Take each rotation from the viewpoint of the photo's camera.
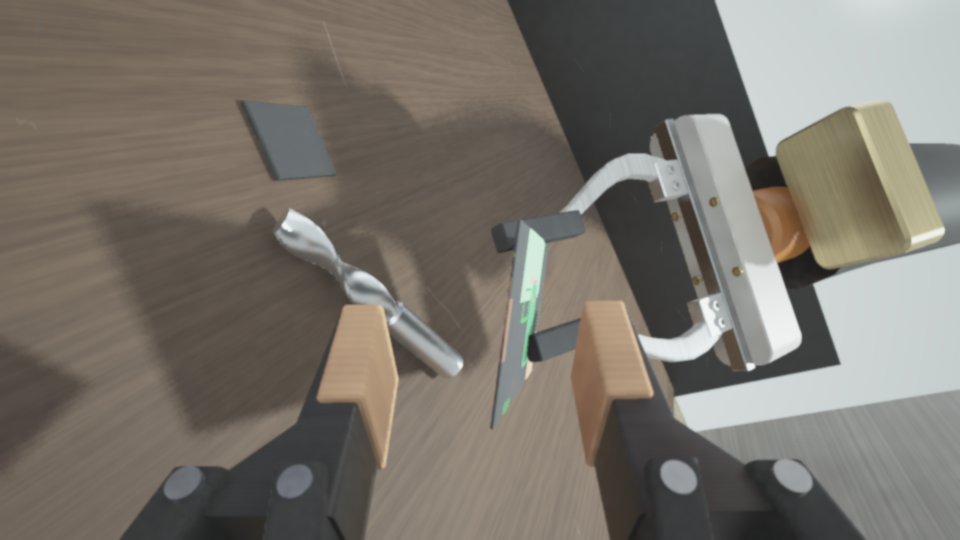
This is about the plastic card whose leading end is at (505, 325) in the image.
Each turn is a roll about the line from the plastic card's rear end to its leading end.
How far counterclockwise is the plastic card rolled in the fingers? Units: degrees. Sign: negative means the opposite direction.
-24

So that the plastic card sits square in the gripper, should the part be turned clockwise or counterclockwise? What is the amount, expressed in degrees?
Counterclockwise, 24 degrees
